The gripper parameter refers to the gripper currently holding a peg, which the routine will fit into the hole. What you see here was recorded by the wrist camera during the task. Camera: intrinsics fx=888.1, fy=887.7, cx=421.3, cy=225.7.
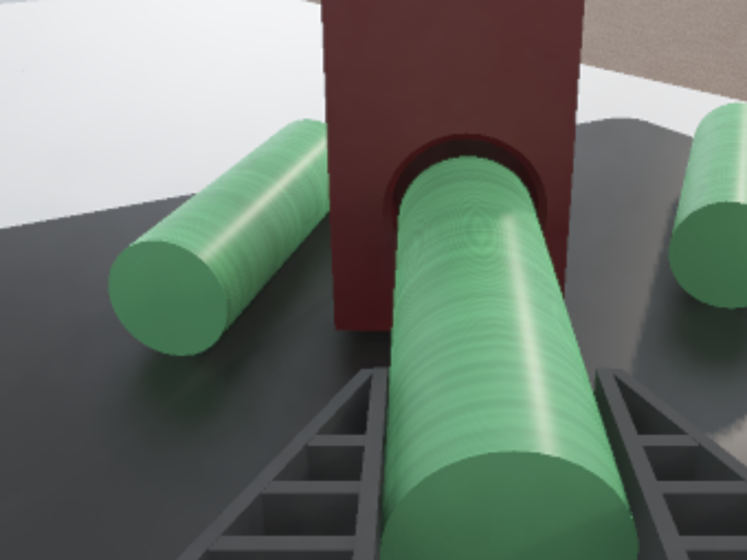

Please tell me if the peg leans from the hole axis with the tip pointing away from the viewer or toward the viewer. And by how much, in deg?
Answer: 0 degrees
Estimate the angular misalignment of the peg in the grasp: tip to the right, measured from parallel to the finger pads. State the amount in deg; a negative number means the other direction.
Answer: 0
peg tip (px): (466, 221)
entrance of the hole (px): (464, 212)
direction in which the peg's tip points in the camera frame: [0.00, -0.39, 0.92]
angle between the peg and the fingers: 0 degrees
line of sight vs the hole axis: 22 degrees
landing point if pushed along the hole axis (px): (465, 211)
